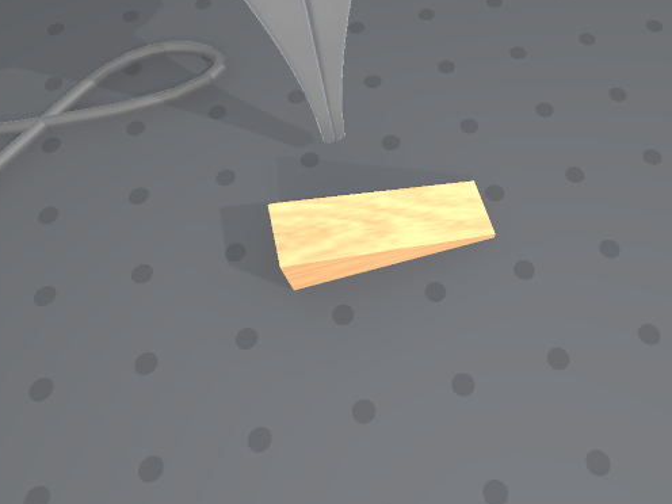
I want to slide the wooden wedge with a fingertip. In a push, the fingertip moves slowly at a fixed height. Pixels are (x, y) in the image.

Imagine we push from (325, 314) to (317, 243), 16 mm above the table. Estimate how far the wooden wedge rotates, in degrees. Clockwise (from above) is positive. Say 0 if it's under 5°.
13
